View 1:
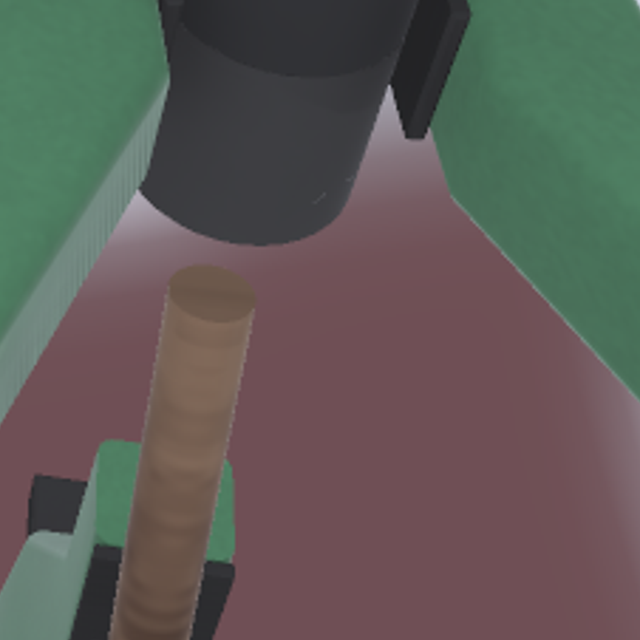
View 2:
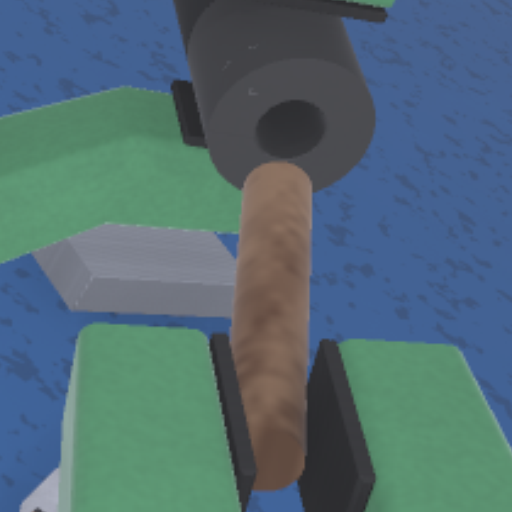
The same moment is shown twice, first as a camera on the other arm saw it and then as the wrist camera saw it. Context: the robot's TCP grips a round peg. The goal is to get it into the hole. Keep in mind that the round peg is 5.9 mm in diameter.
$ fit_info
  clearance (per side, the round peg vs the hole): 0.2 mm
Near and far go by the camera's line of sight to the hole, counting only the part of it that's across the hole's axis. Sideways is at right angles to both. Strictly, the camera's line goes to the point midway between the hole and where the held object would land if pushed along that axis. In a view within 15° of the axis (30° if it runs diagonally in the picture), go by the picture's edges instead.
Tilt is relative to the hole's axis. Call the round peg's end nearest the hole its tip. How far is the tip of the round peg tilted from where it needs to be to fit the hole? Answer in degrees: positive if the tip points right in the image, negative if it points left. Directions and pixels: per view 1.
-5°

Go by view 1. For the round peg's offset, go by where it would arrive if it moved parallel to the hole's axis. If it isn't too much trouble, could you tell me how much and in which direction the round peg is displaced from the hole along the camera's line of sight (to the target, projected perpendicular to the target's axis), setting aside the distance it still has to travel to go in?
2.9 mm toward the camera

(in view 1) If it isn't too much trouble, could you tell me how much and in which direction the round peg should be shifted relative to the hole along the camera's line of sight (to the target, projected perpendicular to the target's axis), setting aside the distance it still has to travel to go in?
2.9 mm away from the camera

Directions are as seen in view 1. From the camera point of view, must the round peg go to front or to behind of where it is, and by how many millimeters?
To behind, 2.9 mm

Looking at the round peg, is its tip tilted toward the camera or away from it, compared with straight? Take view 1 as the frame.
away

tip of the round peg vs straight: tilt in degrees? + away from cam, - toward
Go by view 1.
+11°

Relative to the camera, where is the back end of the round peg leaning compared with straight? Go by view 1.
Toward the camera

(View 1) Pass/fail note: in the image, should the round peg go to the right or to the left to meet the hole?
To the left
